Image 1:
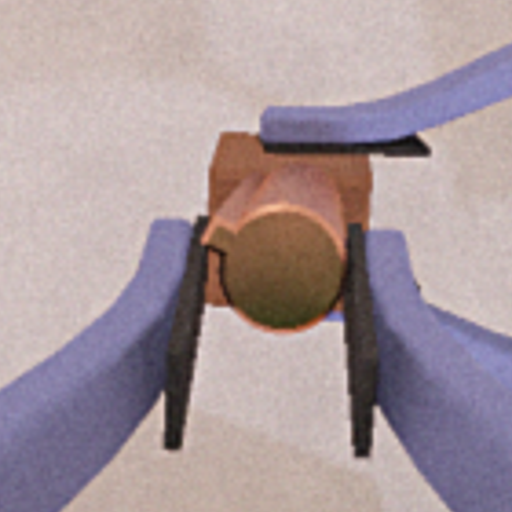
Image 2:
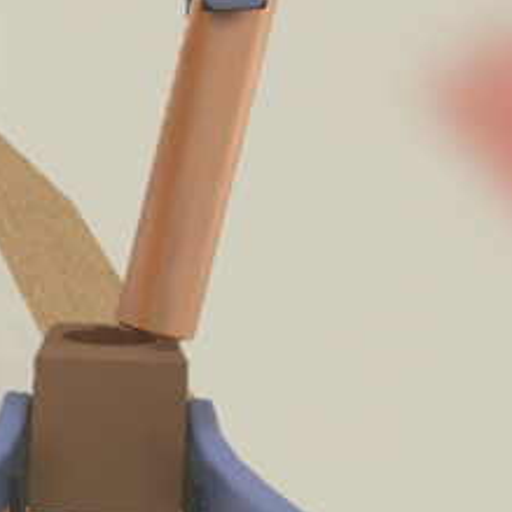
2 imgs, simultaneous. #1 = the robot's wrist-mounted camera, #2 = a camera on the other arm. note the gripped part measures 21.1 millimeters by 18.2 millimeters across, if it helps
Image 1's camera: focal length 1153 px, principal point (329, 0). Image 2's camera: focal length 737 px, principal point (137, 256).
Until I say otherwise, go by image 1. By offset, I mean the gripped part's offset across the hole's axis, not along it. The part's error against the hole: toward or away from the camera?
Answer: Toward
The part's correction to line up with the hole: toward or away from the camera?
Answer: Away
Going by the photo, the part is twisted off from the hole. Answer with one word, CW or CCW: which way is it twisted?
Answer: CW
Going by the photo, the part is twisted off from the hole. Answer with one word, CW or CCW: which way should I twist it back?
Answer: CCW
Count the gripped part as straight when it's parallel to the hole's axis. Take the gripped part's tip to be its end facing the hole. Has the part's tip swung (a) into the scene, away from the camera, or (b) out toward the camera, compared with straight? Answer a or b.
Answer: a
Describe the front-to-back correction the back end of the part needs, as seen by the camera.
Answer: Leaning away from the camera
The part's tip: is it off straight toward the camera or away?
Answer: Away, by 11°.
